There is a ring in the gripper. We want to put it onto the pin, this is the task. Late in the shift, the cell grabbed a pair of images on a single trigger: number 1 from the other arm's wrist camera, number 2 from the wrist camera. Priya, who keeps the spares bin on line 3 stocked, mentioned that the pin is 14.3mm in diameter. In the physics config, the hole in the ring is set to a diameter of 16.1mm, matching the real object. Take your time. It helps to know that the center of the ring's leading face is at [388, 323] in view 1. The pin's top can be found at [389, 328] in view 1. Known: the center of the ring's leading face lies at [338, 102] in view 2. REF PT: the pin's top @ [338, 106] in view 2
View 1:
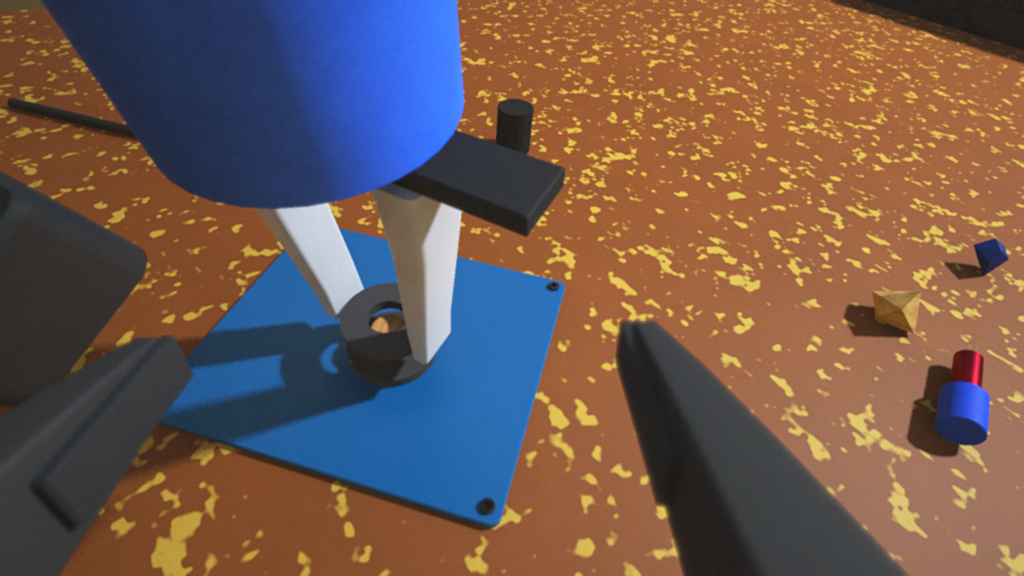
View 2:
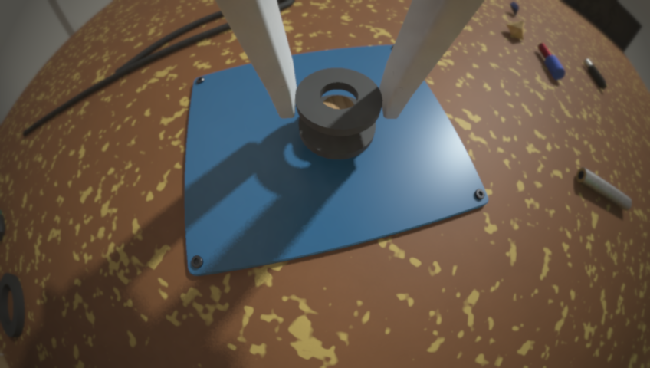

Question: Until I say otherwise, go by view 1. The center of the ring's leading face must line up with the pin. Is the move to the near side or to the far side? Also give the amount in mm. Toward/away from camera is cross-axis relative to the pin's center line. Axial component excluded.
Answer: 0.1 mm to the near side

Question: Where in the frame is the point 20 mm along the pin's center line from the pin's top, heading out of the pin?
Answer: [383, 294]

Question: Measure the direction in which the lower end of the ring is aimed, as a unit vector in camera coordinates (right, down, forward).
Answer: [-0.08, 0.69, 0.72]

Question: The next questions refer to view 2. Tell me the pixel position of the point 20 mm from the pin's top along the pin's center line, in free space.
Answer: [340, 71]

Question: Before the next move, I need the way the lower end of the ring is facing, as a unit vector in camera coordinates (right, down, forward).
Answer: [-0.01, 0.42, 0.91]

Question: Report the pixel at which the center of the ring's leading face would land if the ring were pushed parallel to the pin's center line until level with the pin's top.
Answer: [338, 106]

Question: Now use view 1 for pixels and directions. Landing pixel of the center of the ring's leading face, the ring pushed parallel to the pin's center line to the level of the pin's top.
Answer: [389, 327]
